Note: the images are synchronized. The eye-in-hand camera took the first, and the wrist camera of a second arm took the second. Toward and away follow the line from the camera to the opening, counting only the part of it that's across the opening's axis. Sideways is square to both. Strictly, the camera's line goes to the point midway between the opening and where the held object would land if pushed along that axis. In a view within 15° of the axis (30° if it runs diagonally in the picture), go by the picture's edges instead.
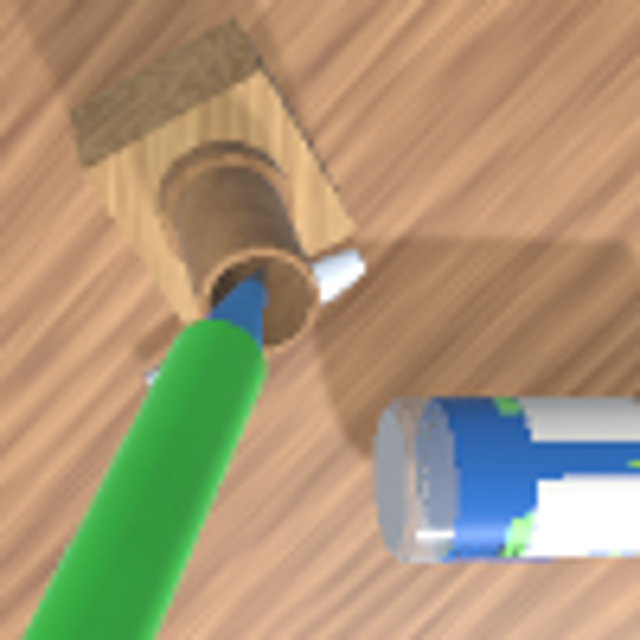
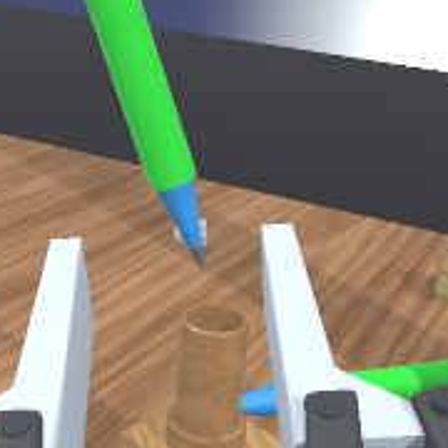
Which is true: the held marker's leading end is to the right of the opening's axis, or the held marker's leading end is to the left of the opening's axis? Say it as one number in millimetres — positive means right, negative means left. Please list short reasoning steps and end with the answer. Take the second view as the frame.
Leading end at (202, 266), opening at (215, 318)
Gap along the axis ≈ 10.8 mm
Pushed straight in, it lands at (199, 301)
Its miss has a component of 17.1 px left
Scale that way ≈ 3.57 px/mm
Offset = 17.1 / 3.57 = 4.8 mm
So: -4.8
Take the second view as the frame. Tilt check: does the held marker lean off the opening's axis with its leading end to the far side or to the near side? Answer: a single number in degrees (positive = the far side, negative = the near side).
7
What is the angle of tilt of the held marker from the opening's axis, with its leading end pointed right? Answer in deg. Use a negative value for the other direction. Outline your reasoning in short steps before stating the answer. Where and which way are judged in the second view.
Leading end at (202, 266)
50 mm back along its center line: (148, 105)
If it were straight, that would be at (215, 92)
The difference has a component of 65.8 px left
At about 3.81 px/mm, that's 65.8 / 3.81 = 17.3 mm
Its tail end leans asin(17.3 / 50) = 20° that way, so its leading end points right
So: 20
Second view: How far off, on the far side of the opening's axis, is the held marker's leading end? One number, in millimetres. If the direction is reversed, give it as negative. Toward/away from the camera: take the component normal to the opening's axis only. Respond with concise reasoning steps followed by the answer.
The second view: leading end at (202, 266), opening at (215, 318)
The first view: leading end at (261, 269), opening at (260, 303)
Let g be the gap along the axis, d the offset away from the second view's camera, and s the offset to the right in the second view
s ≈ -4.8 mm
In the second view it looks 14.2 mm out along the axis: 0.9 g + 0.43 d = 14.2
In the first view it looks -4.6 mm out along the axis: 0.48 g - 0.72 d + 0.49 s = -4.6
Solving: g = 10.8 mm, d = 10.3 mm
So: 10.3
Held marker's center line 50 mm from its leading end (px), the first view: (178, 448)
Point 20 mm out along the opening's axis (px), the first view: (283, 365)
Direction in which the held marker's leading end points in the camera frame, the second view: [0.30, 0.86, 0.42]
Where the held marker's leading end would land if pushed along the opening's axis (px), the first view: (249, 238)
